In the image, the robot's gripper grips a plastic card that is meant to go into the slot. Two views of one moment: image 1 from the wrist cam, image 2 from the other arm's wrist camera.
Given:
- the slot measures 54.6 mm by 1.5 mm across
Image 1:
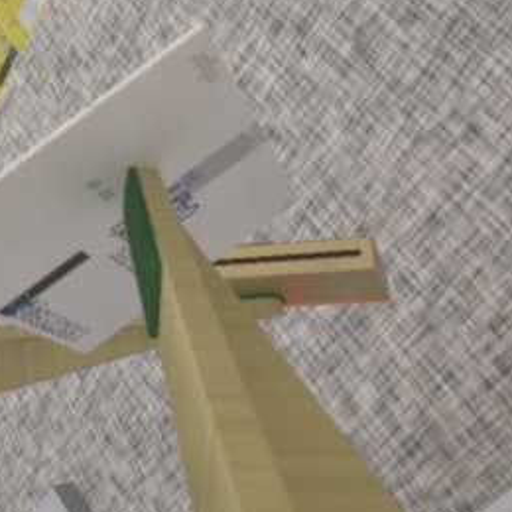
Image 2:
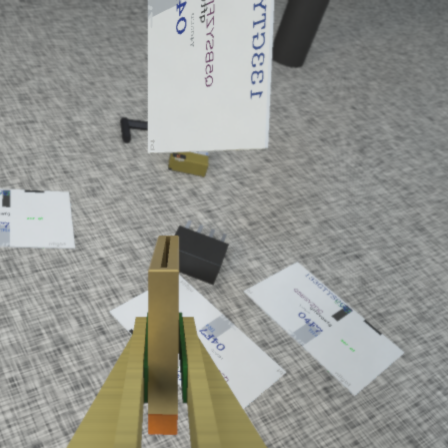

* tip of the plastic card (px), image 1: [190, 276]
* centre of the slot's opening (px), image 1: [235, 261]
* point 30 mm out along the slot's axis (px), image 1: [206, 230]
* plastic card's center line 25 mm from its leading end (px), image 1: [158, 249]
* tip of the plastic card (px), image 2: [198, 151]
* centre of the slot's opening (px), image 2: [166, 249]
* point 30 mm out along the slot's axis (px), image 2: [167, 140]
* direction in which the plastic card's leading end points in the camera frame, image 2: [0.00, 0.98, 0.20]
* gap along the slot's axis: 27.0 mm
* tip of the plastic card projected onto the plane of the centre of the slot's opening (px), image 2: [196, 251]
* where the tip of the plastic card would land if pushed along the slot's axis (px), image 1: [219, 299]
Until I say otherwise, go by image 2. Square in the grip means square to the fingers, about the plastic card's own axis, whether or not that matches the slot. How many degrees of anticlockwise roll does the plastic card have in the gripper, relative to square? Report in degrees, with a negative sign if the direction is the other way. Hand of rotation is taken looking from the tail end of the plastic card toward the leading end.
32
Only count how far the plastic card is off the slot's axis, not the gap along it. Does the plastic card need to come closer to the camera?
No.
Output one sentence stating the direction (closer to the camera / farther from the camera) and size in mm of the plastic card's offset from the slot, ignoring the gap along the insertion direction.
The plastic card is 4.3 mm closer to the camera.
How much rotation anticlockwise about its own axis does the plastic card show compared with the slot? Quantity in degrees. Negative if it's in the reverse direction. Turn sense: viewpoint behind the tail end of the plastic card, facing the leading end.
32
